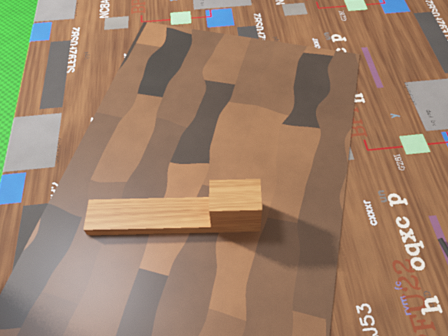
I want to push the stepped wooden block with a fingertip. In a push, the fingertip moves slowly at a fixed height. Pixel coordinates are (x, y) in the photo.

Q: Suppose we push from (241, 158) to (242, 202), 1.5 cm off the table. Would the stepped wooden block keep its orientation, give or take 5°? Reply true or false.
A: false
